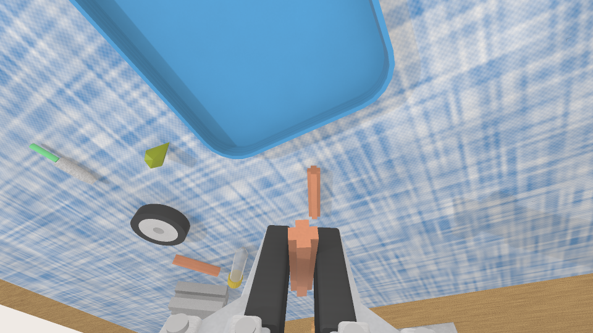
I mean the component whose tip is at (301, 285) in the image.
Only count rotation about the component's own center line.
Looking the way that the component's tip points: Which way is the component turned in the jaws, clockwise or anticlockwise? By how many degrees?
anticlockwise, 6 degrees
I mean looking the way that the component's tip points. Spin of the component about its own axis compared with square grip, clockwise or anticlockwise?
anticlockwise
